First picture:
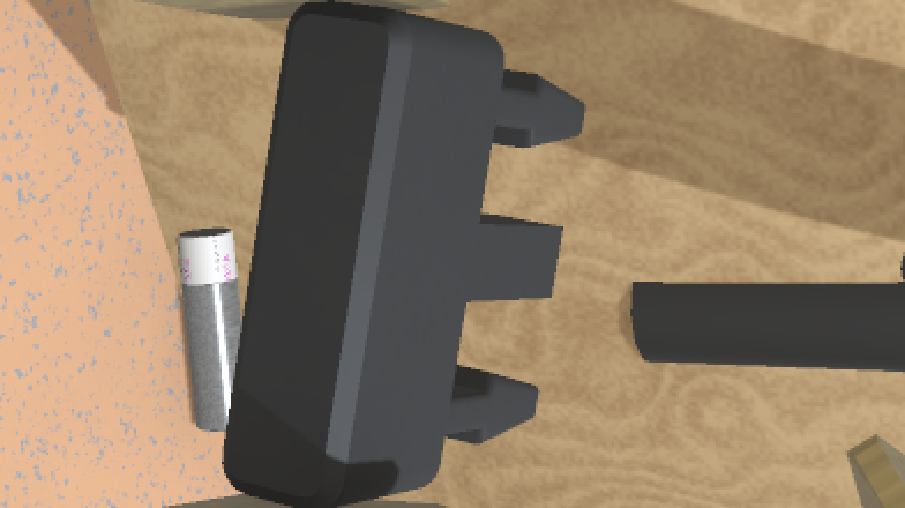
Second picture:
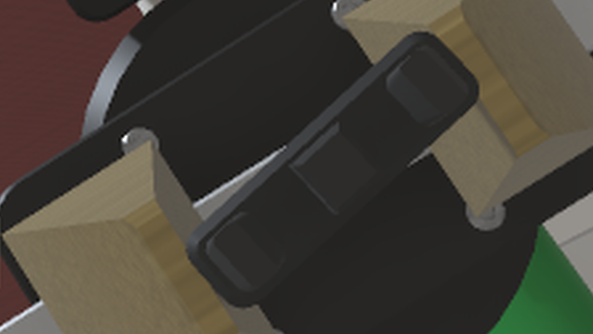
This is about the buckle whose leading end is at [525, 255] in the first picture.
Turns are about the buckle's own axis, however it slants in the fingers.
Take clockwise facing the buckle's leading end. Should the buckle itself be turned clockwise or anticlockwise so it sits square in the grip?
Clockwise

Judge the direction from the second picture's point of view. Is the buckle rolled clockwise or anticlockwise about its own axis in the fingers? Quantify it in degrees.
10° anticlockwise

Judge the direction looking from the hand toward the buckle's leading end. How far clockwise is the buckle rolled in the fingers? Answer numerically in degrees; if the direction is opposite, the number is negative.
10
